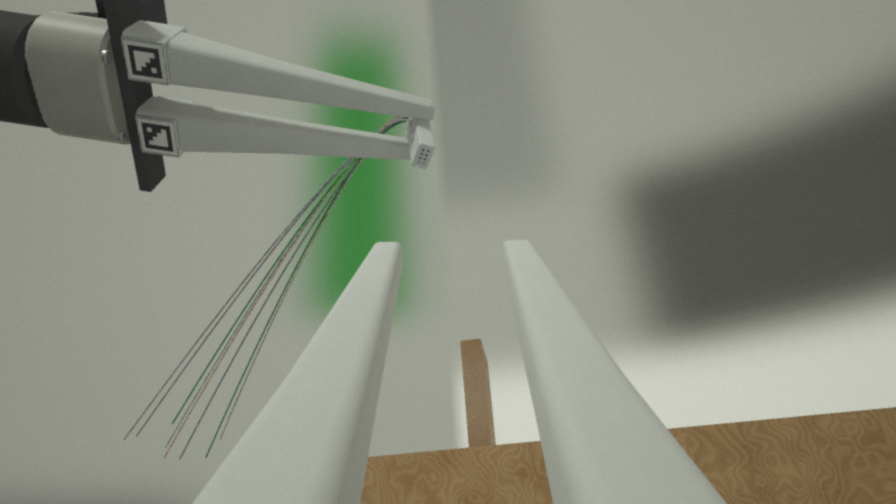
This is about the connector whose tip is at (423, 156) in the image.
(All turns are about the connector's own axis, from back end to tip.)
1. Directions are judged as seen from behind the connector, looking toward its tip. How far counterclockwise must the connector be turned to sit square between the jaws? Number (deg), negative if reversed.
-13

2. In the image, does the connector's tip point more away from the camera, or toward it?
Toward

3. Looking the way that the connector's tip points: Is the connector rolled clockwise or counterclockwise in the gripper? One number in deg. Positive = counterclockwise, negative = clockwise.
13
